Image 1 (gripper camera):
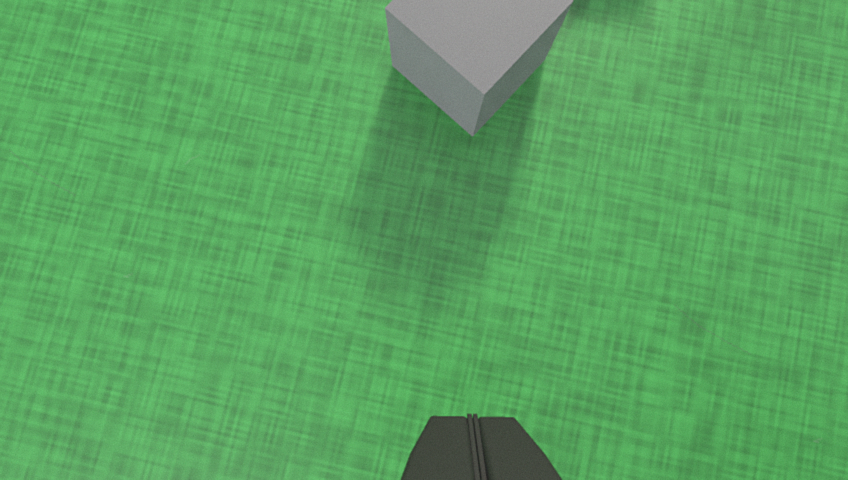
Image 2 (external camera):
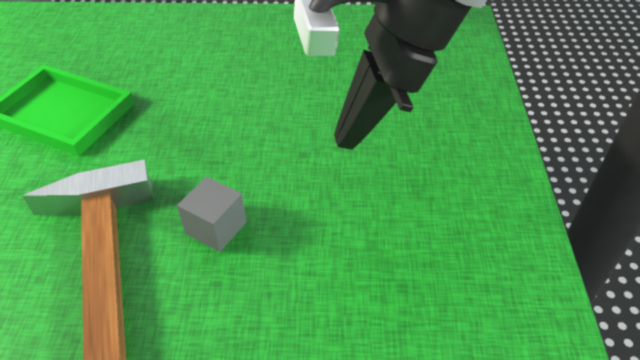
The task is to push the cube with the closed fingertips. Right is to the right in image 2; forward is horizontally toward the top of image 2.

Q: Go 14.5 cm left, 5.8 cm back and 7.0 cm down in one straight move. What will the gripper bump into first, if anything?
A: The cube
